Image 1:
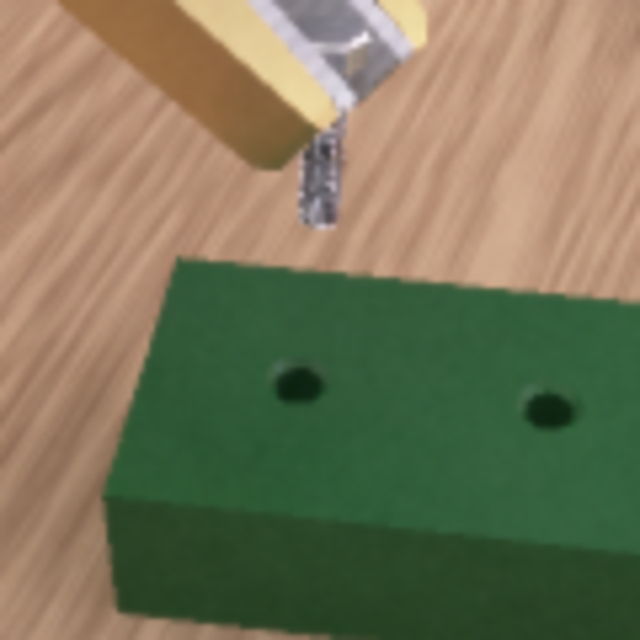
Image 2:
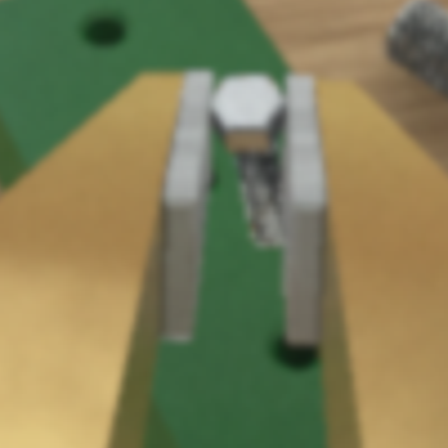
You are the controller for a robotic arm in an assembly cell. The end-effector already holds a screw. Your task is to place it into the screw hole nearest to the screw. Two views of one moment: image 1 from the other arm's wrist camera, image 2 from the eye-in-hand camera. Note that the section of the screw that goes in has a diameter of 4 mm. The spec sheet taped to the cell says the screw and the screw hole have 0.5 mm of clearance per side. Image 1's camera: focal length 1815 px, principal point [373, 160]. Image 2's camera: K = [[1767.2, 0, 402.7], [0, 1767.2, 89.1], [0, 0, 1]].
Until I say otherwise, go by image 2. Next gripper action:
Swing the screw's rear end 8.5° to the right and 2.6° away from the viewer, pivoting on its bottom. Shift the screw 3 mm to the right. Then slide it straight in.
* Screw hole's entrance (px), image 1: [298, 379]
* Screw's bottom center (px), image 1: [318, 218]
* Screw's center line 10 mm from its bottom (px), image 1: [324, 127]
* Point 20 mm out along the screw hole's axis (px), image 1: [295, 230]
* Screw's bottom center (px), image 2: [272, 231]
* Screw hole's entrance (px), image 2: [298, 344]
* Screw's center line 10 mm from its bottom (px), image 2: [259, 169]
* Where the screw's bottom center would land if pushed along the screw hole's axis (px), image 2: [266, 343]
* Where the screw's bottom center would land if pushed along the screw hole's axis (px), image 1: [319, 361]
